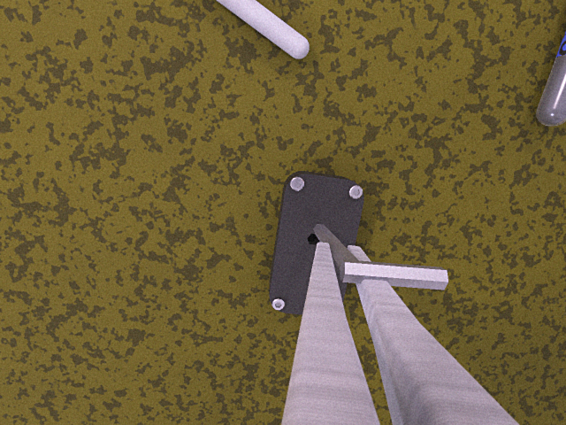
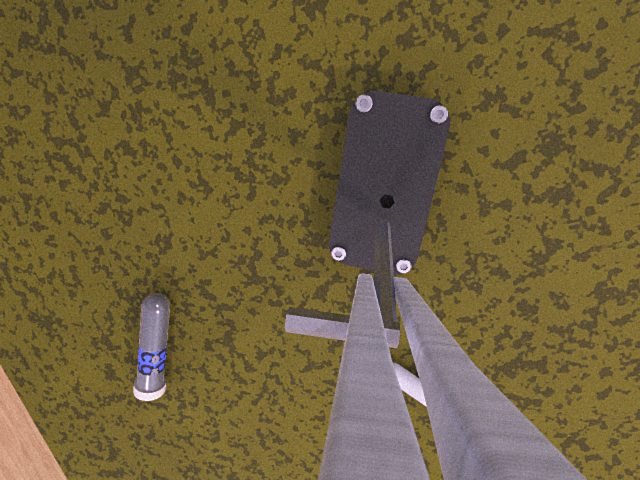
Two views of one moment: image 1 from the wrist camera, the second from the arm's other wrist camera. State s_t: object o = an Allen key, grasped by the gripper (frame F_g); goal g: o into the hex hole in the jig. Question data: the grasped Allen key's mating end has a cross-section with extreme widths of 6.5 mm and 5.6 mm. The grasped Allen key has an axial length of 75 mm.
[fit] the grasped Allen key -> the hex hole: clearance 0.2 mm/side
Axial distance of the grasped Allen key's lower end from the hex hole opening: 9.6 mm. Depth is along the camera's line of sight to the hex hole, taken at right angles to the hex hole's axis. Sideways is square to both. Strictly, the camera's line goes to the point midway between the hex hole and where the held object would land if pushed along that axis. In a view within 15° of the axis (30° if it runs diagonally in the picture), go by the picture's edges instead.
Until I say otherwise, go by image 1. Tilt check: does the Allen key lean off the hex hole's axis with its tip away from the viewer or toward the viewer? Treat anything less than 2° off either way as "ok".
Away
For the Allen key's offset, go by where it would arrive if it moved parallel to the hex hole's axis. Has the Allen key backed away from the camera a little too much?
No
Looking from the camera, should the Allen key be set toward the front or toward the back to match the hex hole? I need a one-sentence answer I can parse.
It should be set toward the back.
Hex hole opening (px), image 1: (313, 239)
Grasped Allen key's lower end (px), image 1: (319, 229)
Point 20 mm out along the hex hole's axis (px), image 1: (319, 252)
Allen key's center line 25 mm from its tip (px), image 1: (327, 239)
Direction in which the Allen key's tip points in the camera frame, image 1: [-0.02, -0.11, 0.99]
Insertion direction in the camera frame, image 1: [-0.05, -0.23, 0.97]
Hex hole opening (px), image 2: (386, 201)
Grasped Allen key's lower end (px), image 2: (382, 224)
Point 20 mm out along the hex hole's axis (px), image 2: (386, 212)
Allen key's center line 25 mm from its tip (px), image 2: (383, 250)
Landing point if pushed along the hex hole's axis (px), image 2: (382, 218)
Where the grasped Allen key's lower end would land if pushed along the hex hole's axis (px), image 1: (316, 224)
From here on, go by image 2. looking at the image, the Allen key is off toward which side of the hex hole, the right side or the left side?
the left side
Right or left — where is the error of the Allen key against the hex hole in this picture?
Left
